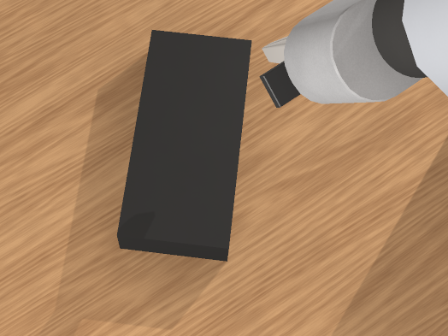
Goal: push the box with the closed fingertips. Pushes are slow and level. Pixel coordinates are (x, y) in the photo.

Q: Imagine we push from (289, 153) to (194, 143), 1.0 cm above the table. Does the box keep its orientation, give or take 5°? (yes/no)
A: yes

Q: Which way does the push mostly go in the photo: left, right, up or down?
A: left
